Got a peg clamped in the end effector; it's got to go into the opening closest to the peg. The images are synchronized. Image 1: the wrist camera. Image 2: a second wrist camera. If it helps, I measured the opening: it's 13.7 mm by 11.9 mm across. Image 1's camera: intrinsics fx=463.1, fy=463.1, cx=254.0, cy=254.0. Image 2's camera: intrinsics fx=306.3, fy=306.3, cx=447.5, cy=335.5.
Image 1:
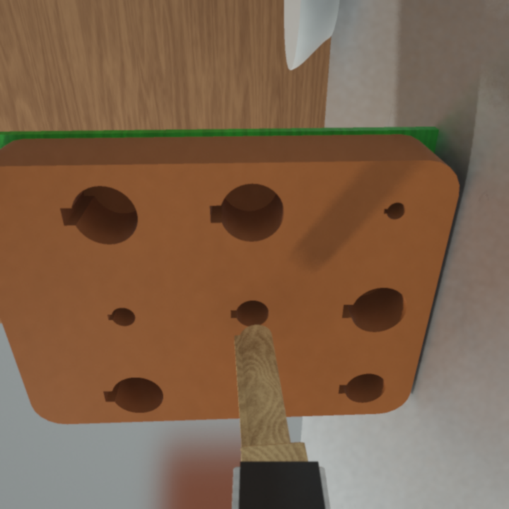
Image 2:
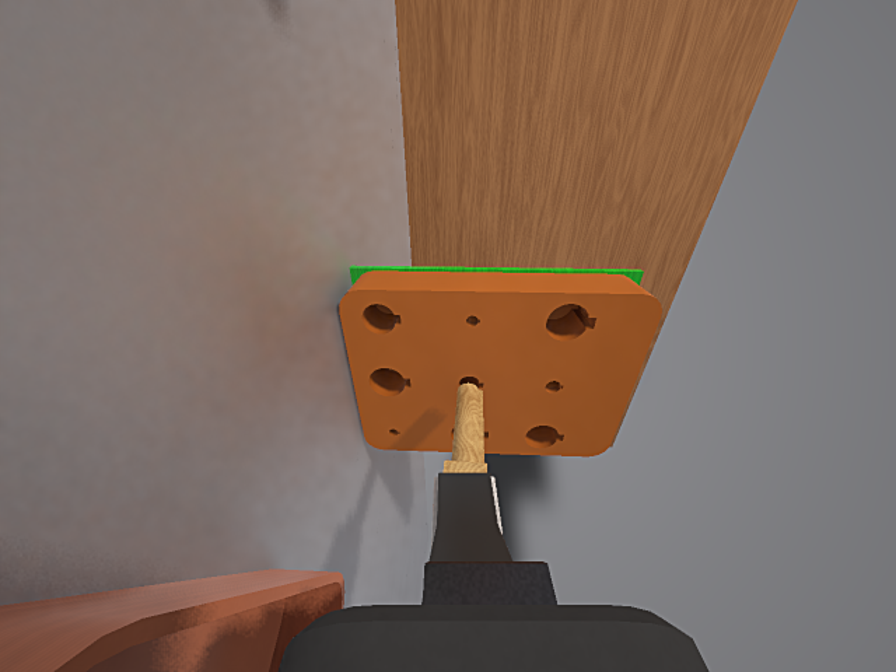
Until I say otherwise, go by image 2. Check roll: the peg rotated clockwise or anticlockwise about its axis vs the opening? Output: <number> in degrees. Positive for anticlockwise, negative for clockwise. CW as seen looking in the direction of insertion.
0
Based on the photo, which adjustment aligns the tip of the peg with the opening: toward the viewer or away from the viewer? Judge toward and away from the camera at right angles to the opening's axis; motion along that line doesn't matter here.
away
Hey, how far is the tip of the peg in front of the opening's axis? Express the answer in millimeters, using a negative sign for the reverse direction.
+3
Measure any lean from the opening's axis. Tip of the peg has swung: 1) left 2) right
2
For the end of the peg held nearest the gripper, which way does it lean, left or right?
left
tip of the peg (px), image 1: (255, 337)
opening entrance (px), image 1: (252, 313)
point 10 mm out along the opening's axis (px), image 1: (253, 332)
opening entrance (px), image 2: (469, 384)
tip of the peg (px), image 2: (468, 391)
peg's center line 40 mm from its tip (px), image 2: (465, 456)
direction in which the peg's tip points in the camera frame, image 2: [0.08, -0.50, 0.86]
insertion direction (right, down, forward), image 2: [0.04, -0.51, 0.86]
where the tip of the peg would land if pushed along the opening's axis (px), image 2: (467, 380)
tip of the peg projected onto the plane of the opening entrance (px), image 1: (254, 320)
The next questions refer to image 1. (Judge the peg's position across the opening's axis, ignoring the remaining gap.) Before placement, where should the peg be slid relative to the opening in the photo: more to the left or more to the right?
It should be slid more to the left.
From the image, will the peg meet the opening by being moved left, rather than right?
Yes
